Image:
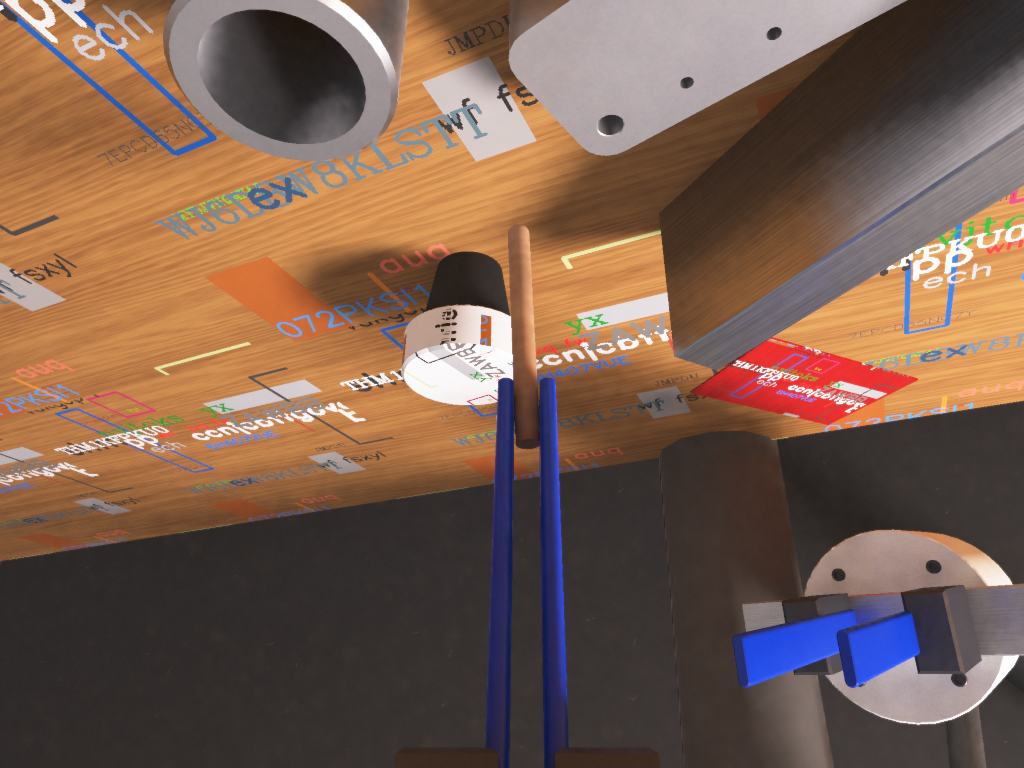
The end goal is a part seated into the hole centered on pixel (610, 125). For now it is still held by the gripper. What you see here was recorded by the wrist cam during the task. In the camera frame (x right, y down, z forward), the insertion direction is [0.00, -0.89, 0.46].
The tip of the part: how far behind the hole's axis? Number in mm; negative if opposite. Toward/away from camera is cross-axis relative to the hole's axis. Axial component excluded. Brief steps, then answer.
Leading end at (518, 226), hole at (610, 125)
Gap along the axis ≈ 19.1 mm
Pushed straight in, it lands at (518, 164)
Its miss has a component of 34.1 px away from the viewer
Scale that way ≈ 3.2 px/mm
Offset = 34.1 / 3.2 = 10.7 mm
Final answer: 10.7
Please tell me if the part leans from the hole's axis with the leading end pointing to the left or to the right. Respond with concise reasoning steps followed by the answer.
Leading end at (518, 226)
50 mm back along its center line: (527, 421)
If it were straight, that would be at (516, 422)
The difference has a component of 10.5 px to the right
At about 4.99 px/mm, that's 10.5 / 4.99 = 2.1 mm
Its tail end leans asin(2.1 / 50) = 2° that way, so its leading end points to the left
Final answer: left
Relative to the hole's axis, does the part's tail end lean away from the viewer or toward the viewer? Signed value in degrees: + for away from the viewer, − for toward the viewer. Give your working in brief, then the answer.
If it were straight, the part would be seen about 50° from end-on
It's seen about 50° from end-on
Its tail end leans 50 - 50 = 0°
Final answer: 0
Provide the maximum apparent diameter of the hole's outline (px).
26
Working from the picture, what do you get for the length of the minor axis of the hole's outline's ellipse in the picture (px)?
20
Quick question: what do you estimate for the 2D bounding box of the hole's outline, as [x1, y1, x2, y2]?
[597, 115, 623, 135]
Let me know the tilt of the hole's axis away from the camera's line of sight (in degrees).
43
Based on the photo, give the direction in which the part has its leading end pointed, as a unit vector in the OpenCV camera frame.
[-0.04, -0.89, 0.46]
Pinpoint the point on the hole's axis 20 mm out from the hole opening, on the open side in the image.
(615, 192)
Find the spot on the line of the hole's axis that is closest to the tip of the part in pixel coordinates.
(615, 189)
